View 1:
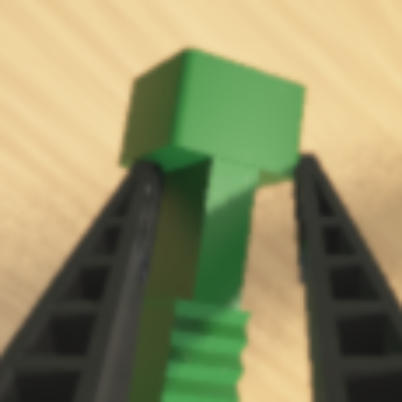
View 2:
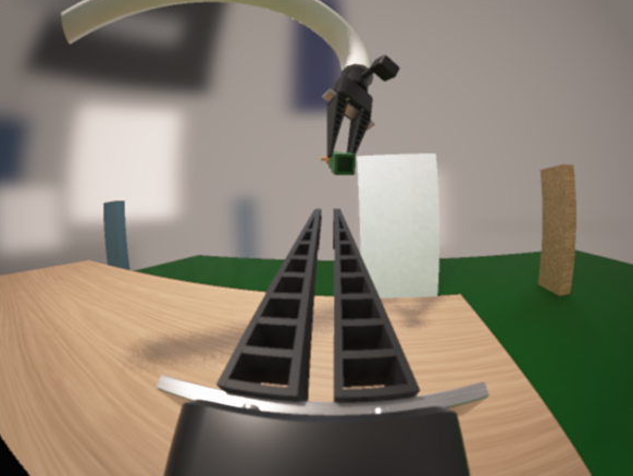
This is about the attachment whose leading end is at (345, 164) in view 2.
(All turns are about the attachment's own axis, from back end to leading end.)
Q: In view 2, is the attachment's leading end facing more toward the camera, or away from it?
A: Toward
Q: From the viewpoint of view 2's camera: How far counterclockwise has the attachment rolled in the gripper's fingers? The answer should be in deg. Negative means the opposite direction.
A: 32
